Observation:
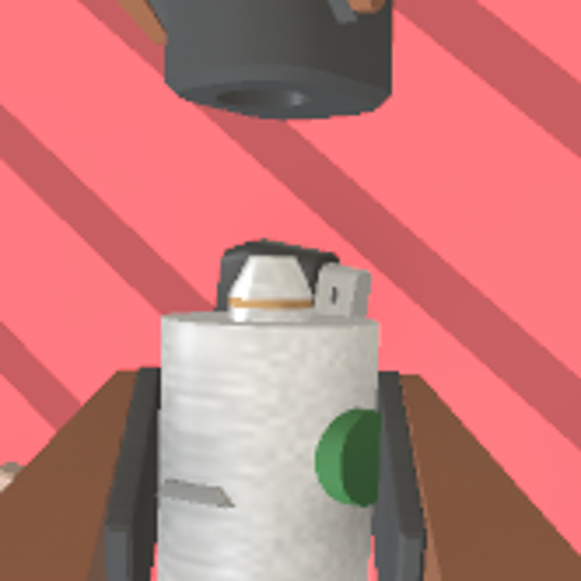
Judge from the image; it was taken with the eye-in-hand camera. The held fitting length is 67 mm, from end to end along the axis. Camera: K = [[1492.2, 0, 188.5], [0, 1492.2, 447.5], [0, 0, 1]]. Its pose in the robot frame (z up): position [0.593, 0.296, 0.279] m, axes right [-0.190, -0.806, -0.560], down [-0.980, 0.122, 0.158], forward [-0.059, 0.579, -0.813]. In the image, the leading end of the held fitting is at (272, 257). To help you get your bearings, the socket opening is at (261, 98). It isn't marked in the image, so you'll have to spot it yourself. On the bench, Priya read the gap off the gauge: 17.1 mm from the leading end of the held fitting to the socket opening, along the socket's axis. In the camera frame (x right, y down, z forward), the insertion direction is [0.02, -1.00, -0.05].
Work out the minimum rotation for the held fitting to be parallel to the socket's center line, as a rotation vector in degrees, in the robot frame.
[1, 5, 3]

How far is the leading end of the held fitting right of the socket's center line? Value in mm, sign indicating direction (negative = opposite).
1.5

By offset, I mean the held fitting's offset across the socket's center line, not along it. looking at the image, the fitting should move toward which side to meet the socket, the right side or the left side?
the left side

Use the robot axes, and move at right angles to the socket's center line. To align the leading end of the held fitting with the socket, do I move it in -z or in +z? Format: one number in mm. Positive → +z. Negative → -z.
0.1

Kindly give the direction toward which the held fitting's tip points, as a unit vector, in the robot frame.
[0.97, -0.23, -0.04]

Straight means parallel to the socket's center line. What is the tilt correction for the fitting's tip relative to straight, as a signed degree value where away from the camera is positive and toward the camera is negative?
+6°

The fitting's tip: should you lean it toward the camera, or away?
away

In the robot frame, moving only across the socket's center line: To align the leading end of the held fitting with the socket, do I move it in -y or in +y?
+y

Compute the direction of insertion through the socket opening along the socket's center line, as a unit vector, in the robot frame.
[0.98, -0.17, -0.13]
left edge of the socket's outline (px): (213, 98)
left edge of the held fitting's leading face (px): (249, 256)
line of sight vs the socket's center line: 80 degrees
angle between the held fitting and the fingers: 72 degrees
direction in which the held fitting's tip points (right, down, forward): [0.02, -0.99, -0.15]
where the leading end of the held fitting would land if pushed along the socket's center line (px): (276, 97)
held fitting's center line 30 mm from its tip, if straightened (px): (265, 533)
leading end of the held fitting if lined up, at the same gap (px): (258, 257)
